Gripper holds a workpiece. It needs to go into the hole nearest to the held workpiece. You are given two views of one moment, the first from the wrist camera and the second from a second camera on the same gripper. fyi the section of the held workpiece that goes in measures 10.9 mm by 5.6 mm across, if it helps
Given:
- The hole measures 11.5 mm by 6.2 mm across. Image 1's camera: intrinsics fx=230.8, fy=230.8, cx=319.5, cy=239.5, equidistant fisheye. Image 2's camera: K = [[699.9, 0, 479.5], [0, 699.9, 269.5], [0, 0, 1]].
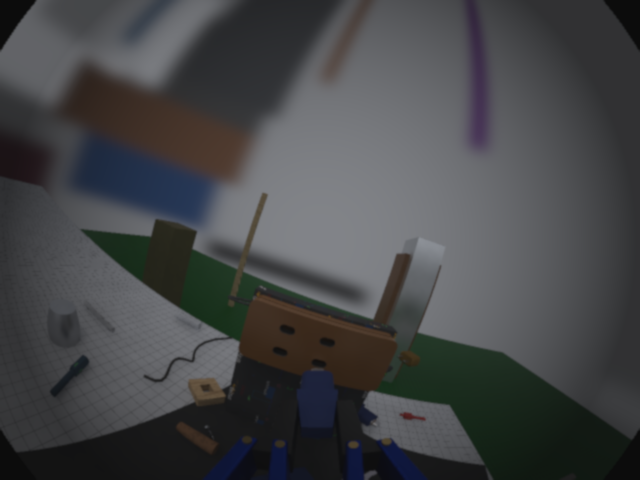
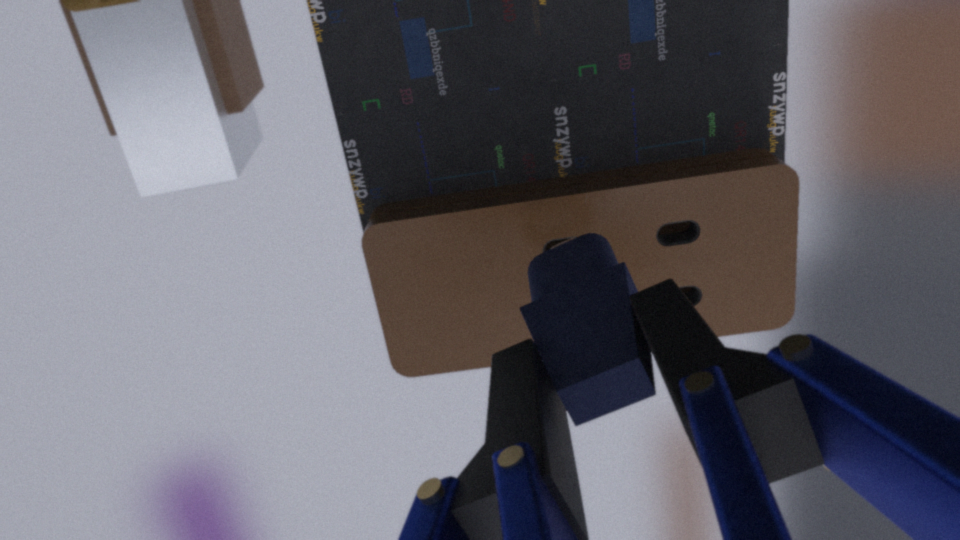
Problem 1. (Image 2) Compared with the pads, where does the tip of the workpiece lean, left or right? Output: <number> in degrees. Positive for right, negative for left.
0
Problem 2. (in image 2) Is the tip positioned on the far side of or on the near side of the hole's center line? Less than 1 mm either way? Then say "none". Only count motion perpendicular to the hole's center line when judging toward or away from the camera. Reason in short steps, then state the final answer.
Image 2: tip at [566, 249], hole at [564, 249]
Image 1: tip at [317, 370], hole at [318, 363]
Let g be the gap along the axis, d the offset away from image 2's camera, and s the offset to the right in image 2
s ≈ 0.5 mm
In image 2 it looks 0.2 mm out along the axis: 0.41 g + 0.91 d = 0.2
In image 1 it looks 6.1 mm out along the axis: 0.5 g - 0.85 d - 0.15 s = 6.1
Solving: g = 7.2 mm, d = -3.0 mm
=> near side
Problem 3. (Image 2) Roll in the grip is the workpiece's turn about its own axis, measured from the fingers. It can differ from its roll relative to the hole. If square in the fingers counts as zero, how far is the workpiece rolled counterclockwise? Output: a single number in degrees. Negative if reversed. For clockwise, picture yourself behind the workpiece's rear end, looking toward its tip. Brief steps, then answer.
Across its tip, its midline runs from [549, 257] to [582, 242]
Square in the fingers, that would run from [549, 257] to [582, 242]
So it's rolled about 0°
=> 0
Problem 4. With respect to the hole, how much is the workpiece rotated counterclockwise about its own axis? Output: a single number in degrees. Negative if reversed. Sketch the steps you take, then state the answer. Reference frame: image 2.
Across its tip, its midline runs from [549, 257] to [582, 242]
Matched to the hole, that would run from [548, 252] to [584, 247]
So it's rolled about 18° counterclockwise
=> 18
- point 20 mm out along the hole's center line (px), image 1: [318, 376]
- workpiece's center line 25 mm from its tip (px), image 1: [317, 388]
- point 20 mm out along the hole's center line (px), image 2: [572, 279]
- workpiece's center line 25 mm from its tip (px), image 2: [577, 289]
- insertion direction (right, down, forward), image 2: [0.00, -0.42, 0.91]
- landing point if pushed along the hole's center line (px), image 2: [563, 240]
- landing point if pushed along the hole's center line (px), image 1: [317, 366]
